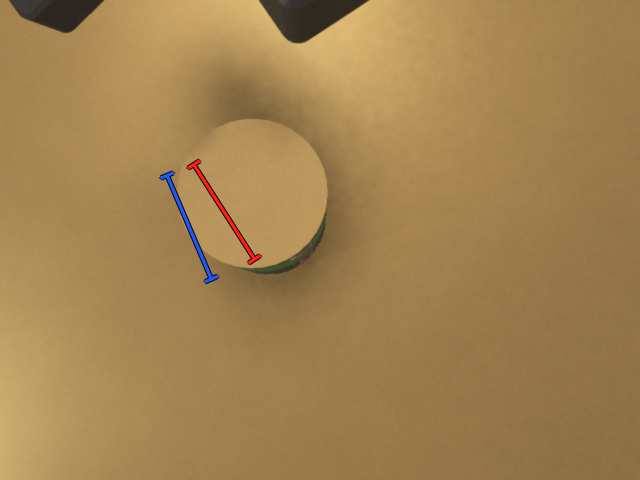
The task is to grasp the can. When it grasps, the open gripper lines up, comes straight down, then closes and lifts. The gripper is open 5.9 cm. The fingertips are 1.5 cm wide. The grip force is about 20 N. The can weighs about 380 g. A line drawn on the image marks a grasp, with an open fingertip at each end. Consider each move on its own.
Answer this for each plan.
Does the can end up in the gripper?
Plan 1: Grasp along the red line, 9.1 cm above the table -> No.
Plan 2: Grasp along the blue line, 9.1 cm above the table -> No.
